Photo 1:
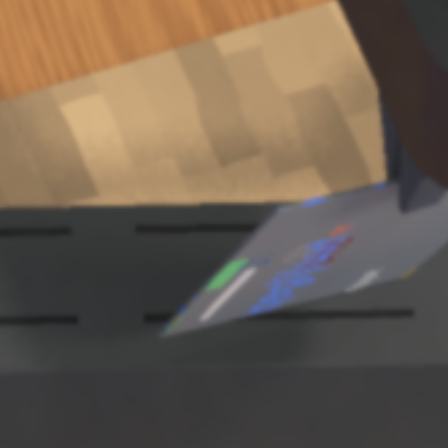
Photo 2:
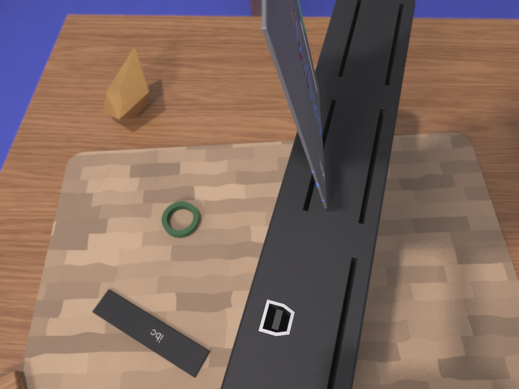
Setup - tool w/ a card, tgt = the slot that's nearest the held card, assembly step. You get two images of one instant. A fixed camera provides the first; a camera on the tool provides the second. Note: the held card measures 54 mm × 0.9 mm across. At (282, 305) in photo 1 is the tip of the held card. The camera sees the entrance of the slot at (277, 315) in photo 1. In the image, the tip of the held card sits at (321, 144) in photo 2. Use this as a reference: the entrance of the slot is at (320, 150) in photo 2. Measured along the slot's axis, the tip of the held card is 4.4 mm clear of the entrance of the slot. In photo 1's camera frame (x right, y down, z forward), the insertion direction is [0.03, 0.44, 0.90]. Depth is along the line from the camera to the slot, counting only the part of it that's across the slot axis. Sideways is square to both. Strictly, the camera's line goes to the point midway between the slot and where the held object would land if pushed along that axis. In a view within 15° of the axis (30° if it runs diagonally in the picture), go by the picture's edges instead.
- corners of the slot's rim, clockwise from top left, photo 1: (145, 313), (409, 308), (410, 316), (146, 321)
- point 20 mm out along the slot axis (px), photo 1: (293, 268)
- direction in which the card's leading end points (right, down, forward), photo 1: [-0.09, 0.25, 0.97]
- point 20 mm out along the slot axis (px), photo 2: (325, 119)
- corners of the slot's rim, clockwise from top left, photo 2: (331, 99), (336, 100), (308, 209), (303, 208)
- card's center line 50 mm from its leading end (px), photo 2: (297, 54)
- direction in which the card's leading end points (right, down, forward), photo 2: [0.27, 0.41, 0.87]
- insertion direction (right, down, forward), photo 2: [0.04, 0.47, 0.88]
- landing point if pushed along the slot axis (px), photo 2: (320, 151)
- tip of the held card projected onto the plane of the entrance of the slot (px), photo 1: (279, 315)
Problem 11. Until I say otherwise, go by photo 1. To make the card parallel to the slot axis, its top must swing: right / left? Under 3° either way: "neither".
left
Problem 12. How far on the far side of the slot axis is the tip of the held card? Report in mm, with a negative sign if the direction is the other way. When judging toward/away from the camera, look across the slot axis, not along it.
0.1
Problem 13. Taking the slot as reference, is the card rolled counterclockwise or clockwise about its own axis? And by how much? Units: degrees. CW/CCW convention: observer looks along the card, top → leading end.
counterclockwise, 15°
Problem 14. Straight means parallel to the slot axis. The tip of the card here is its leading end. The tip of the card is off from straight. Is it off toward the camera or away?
away
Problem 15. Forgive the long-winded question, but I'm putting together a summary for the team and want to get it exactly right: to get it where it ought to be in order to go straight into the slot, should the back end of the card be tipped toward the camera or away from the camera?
Away
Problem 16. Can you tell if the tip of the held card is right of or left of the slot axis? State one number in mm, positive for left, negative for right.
-0.3
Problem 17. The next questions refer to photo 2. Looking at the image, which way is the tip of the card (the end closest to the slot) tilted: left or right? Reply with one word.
right
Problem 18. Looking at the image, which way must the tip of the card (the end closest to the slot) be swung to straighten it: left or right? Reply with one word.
left
